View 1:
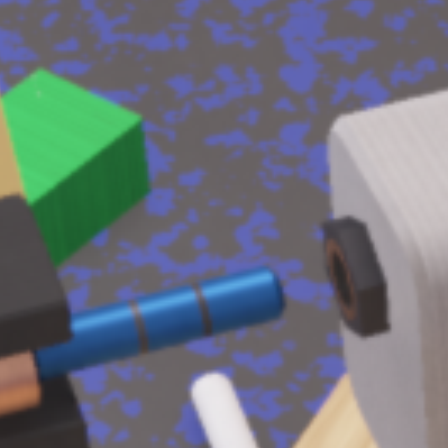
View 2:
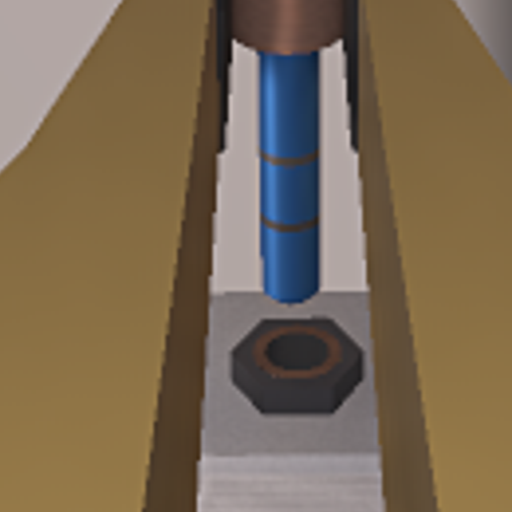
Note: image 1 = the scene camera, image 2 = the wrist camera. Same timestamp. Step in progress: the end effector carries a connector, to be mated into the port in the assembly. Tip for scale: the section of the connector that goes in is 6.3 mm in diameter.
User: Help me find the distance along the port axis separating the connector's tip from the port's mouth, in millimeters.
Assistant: 7 mm

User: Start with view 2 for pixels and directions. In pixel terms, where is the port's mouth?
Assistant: [297, 351]

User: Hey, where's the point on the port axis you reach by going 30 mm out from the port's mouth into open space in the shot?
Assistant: [296, 97]

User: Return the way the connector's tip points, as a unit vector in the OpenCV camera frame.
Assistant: [0.01, 0.95, 0.30]

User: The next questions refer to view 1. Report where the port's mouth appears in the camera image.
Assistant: [341, 279]

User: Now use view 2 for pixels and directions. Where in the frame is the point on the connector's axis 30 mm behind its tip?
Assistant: [288, 30]

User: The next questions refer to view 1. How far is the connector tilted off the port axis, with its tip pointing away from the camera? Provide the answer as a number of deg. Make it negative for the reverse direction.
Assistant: 1

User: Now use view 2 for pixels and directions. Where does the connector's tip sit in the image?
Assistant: [291, 292]

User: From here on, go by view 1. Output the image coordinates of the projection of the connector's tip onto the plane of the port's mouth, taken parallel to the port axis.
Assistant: [340, 275]

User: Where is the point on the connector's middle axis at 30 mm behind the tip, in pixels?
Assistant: [25, 354]

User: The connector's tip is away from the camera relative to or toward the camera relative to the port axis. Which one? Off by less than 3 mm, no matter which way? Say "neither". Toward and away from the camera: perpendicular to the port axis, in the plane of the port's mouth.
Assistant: neither

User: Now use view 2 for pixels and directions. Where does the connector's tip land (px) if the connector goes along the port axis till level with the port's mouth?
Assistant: [292, 352]

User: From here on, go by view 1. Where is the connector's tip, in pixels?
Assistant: [279, 290]
